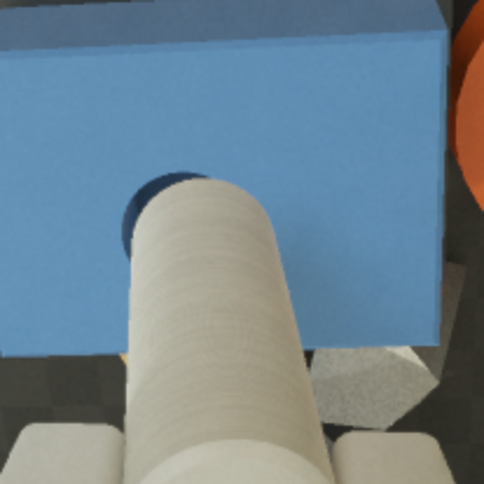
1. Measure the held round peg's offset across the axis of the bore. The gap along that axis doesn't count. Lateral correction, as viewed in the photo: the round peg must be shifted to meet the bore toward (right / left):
Left
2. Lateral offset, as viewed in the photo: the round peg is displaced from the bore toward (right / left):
Right
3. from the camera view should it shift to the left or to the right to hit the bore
to the left
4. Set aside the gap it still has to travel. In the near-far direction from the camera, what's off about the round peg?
It's too near the camera.
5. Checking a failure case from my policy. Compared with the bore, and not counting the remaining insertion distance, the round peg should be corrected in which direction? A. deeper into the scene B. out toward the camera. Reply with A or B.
A
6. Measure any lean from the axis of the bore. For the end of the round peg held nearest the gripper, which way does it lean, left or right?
right
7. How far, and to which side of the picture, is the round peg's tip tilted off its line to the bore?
7° to the left
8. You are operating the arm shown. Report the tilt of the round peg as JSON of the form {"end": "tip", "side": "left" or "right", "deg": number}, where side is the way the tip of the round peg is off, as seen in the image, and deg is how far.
{"end": "tip", "side": "left", "deg": 7}
